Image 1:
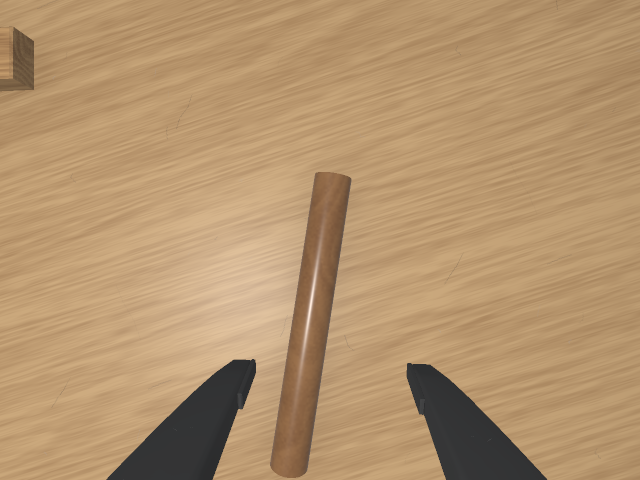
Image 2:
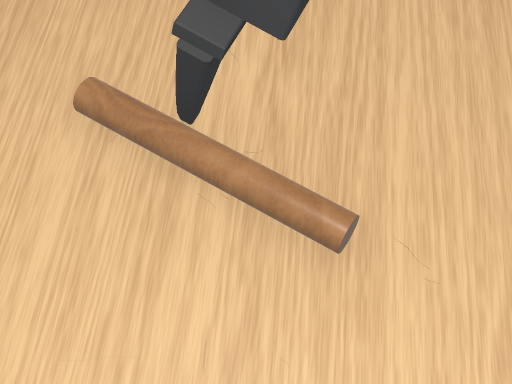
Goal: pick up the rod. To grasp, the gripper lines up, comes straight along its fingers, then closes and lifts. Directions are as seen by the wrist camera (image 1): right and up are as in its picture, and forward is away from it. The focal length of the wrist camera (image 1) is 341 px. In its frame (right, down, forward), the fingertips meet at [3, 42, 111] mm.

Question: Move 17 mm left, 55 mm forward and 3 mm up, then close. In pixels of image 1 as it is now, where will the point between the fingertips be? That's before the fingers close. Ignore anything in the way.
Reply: [292, 319]

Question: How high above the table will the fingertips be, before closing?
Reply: 9 mm

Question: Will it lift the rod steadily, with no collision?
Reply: Yes.
